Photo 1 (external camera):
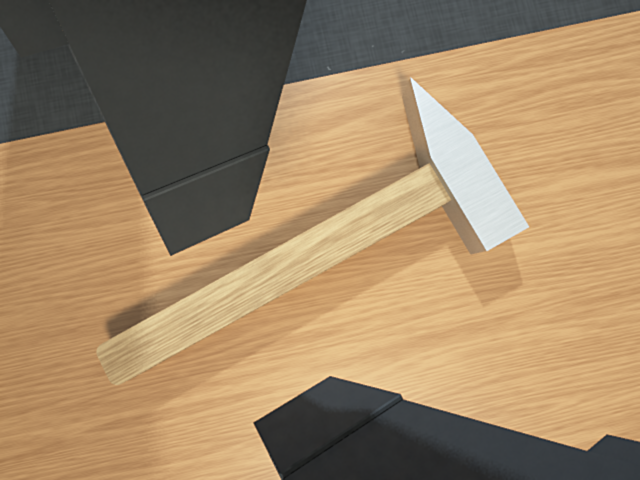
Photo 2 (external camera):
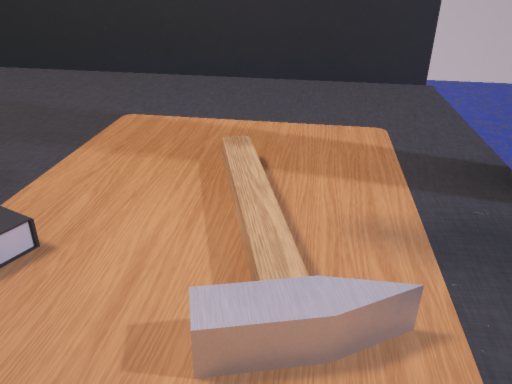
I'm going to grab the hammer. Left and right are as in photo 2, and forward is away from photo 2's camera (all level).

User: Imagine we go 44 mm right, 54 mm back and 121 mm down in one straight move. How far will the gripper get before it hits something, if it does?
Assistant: All the way
